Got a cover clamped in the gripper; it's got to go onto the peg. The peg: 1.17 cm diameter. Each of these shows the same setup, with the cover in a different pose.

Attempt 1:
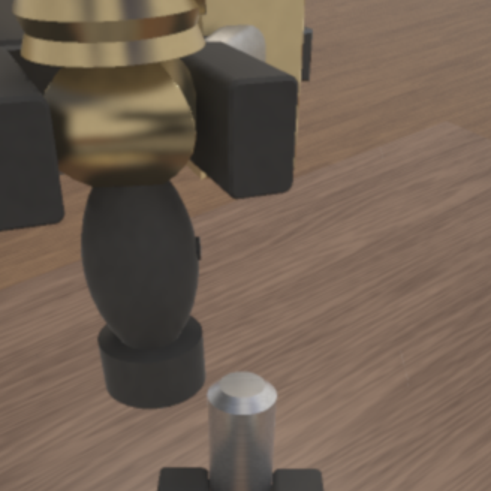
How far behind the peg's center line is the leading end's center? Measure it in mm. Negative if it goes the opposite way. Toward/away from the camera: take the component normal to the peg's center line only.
-3.0

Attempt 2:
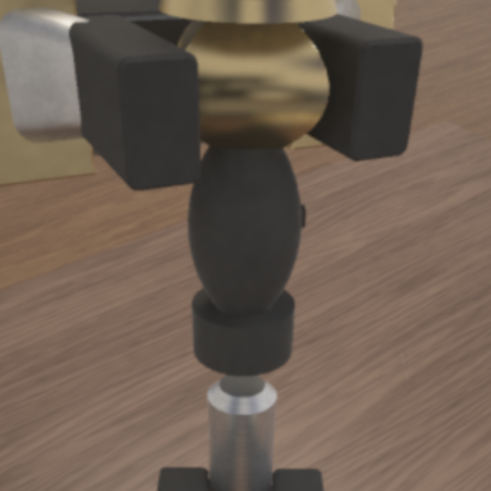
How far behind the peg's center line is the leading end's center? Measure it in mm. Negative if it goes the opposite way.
0.0

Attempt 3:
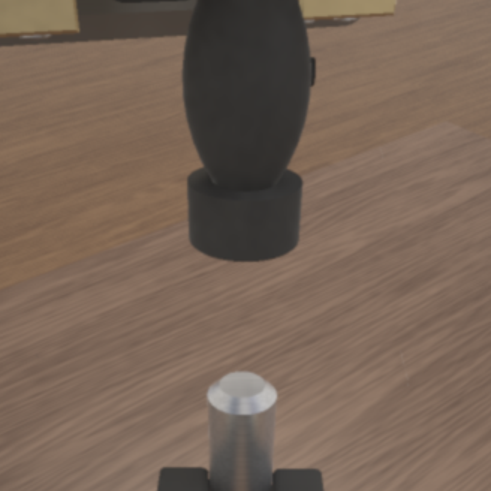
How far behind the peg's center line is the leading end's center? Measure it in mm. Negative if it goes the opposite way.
0.1

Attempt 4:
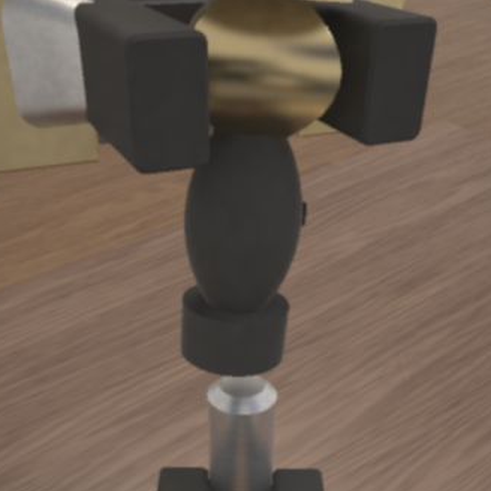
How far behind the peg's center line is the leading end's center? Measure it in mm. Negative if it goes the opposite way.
-4.0

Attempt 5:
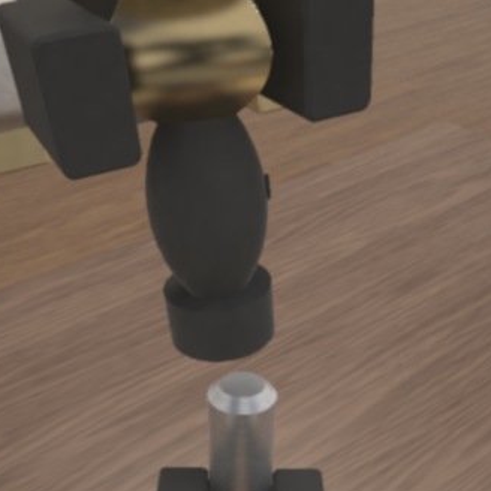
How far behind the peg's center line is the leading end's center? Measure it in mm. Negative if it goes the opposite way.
-2.8

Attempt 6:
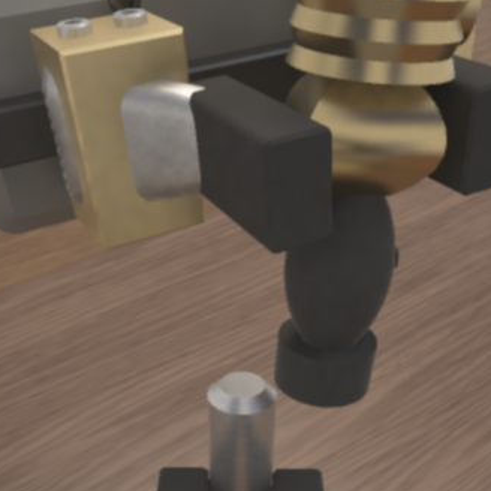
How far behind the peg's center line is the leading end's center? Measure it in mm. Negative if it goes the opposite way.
1.3
